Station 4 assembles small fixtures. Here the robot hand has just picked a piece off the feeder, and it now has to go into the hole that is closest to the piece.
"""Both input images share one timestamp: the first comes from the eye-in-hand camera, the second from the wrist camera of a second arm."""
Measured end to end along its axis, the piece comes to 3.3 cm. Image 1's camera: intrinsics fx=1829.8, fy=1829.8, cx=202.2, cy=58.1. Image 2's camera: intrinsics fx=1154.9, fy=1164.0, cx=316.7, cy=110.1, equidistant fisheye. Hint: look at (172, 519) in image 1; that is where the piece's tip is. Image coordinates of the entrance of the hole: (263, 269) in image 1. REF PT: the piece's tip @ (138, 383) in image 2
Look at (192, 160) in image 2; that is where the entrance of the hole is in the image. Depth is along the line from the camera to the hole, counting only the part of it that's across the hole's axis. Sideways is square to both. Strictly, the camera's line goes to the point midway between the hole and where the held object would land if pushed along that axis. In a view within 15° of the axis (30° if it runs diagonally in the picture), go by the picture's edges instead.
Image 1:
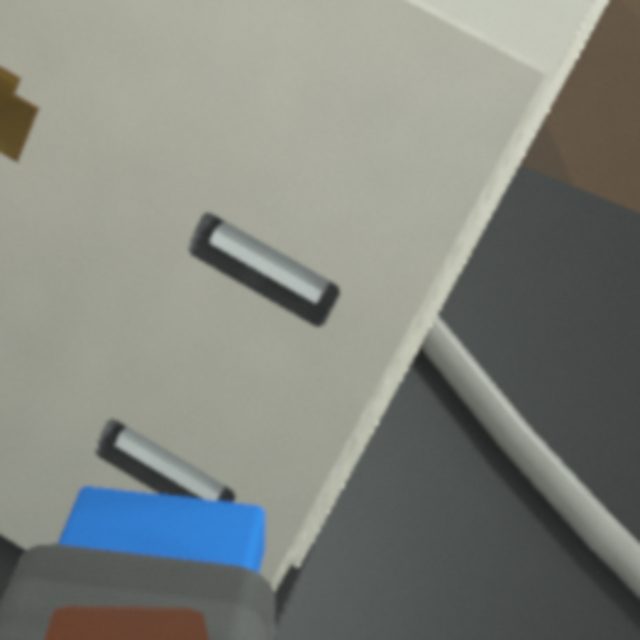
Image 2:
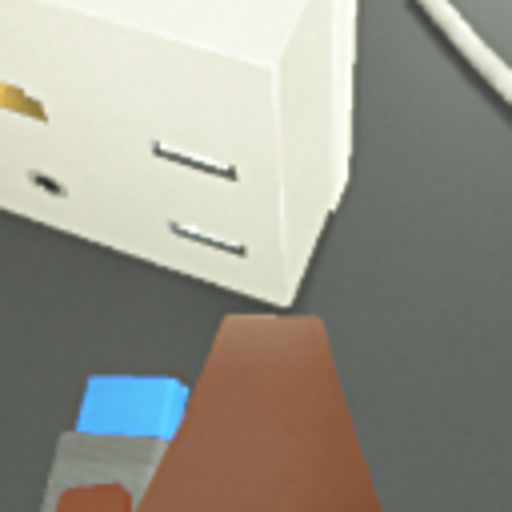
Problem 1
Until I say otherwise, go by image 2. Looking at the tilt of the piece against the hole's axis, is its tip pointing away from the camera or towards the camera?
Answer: Away
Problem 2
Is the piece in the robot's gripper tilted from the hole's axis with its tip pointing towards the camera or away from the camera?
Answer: Away
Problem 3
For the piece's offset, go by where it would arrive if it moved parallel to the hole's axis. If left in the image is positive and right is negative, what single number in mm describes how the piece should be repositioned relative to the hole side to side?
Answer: +7.9 mm
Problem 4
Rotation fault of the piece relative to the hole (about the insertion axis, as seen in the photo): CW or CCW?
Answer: CCW
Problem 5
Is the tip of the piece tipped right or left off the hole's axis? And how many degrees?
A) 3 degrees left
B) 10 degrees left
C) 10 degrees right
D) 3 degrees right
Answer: B
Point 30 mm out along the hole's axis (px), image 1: (161, 394)
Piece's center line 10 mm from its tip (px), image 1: (148, 589)
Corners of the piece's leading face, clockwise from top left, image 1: (79, 483), (266, 504), (265, 555), (80, 533)
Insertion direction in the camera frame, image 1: [0.36, -0.30, 0.89]
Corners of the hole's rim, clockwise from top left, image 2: (146, 137), (236, 165), (237, 183), (150, 154)
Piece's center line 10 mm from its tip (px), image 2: (125, 438)
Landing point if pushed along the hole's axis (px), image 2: (231, 179)
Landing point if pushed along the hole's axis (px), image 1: (312, 321)
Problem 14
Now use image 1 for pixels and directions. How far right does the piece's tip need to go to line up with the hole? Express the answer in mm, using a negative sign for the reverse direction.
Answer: -7.8
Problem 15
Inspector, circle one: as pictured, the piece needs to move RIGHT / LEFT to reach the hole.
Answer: Left
